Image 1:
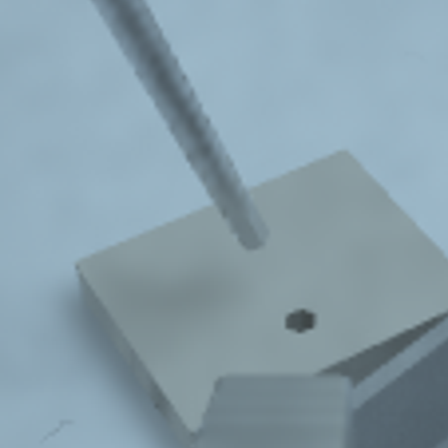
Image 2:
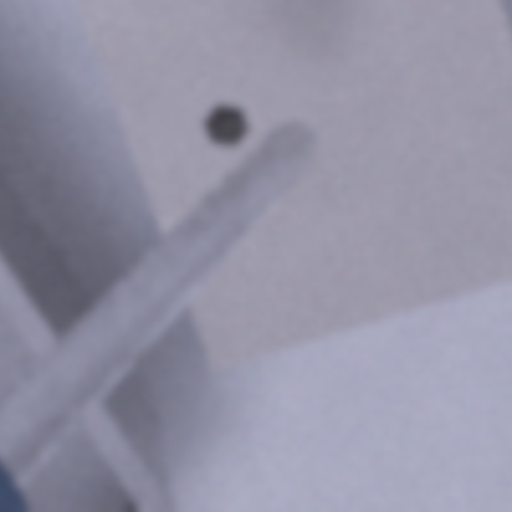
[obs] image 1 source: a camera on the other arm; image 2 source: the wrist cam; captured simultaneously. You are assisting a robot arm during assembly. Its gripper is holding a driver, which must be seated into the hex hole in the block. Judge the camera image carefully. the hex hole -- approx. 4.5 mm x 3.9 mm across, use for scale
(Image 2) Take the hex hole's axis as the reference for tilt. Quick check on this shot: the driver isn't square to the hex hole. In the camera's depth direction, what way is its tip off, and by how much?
Away from the camera, 17°
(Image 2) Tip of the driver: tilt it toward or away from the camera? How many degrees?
Toward, 17°
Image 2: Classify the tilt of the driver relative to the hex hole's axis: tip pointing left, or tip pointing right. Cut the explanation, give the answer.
Right
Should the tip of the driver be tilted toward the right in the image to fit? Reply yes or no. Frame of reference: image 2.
no
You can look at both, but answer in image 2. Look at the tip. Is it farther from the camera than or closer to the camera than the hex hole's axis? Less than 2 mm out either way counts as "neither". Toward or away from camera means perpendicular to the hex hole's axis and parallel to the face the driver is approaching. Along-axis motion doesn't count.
Closer
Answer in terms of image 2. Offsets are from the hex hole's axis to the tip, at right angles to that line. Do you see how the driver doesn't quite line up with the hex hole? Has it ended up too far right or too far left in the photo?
It's ended up too far right.
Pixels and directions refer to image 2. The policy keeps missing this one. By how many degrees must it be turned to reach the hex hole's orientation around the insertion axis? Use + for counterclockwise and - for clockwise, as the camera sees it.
21°
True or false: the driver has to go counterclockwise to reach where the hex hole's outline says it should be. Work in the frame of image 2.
True.
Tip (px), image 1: (253, 236)
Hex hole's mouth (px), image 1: (301, 321)
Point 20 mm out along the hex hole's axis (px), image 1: (283, 203)
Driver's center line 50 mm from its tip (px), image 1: (133, 27)
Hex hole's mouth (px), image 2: (226, 125)
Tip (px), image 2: (296, 142)
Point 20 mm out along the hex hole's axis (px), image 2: (259, 233)
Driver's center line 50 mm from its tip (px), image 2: (118, 328)
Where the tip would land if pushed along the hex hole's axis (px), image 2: (275, 83)
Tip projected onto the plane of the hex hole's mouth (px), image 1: (265, 303)
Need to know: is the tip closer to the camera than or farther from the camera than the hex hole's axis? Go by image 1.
Farther
